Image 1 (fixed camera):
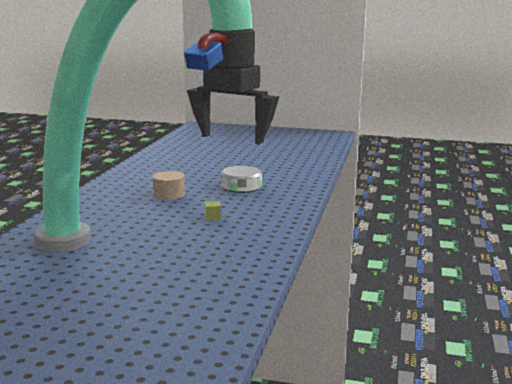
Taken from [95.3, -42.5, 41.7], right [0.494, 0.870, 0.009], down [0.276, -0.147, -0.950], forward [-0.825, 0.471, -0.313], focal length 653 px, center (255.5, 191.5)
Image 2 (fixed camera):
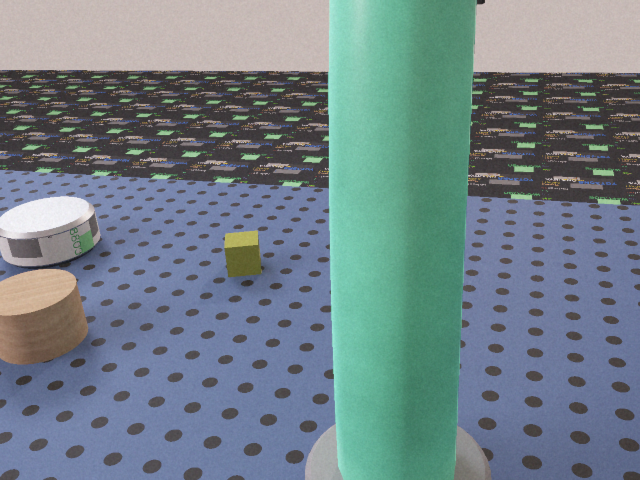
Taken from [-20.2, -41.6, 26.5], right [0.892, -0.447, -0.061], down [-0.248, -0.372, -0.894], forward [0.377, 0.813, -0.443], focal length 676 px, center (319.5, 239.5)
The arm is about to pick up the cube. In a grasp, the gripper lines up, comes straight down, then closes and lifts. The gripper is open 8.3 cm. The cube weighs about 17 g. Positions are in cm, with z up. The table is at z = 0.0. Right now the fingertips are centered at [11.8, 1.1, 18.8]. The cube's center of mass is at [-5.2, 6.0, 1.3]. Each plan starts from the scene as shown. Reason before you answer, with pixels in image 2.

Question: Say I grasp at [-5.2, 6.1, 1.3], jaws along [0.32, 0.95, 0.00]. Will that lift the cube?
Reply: Open fingertips: [240, 232] and [243, 277]
Their height above the table: 1.3 cm
Way in: clear.
The fingers overlap it by 1.4 cm from their tips.
Width at the pads: 2.6 cm
Once gripped, the pads press on it head-on.
Weight: about 17 g
Center of mass: [243, 253], 0.1 cm horizontally from the middle of where it's gripped
The pads can hold that.
Answer: Yes

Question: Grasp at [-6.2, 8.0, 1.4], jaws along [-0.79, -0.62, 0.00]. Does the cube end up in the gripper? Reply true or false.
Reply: Open fingertips: [195, 269] and [248, 226]
Their height above the table: 1.4 cm
Way in: clear.
The fingers overlap it by 1.3 cm from their tips.
They meet a corner or a slope.
That's too steep for friction to hold.
Answer: false

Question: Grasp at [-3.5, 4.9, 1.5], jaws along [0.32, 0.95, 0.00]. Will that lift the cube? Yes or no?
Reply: Open fingertips: [263, 230] and [269, 276]
Their height above the table: 1.5 cm
Way in: clear.
The fingers overlap it by 1.2 cm from their tips.
They only catch its edge, so the first finger pushes it aside.
Answer: No

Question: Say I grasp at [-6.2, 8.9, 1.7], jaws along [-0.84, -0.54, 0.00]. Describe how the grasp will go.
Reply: Open fingertips: [186, 260] and [247, 220]
Their height above the table: 1.7 cm
Way in: clear.
Between the pads: nothing. They close 0.6 cm to the side of it.
Answer: The fingers miss it, and close on air.

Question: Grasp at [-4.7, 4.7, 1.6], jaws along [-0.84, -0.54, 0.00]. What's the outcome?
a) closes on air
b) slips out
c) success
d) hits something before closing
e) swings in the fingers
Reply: Open fingertips: [221, 278] and [282, 234]
Their height above the table: 1.6 cm
Way in: clear.
The fingers overlap it by 1.0 cm from their tips.
They meet a corner or a slope.
That's too steep for friction to hold.
Answer: b

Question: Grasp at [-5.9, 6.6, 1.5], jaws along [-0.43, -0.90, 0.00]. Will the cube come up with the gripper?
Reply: Open fingertips: [236, 229] and [226, 275]
Their height above the table: 1.5 cm
Way in: clear.
The fingers overlap it by 1.2 cm from their tips.
Width at the pads: 2.7 cm
Once gripped, the pads press on it head-on.
Weight: about 17 g
Center of mass: [243, 253], 1.0 cm horizontally from the middle of where it's gripped
The pads can hold that.
Answer: Yes.
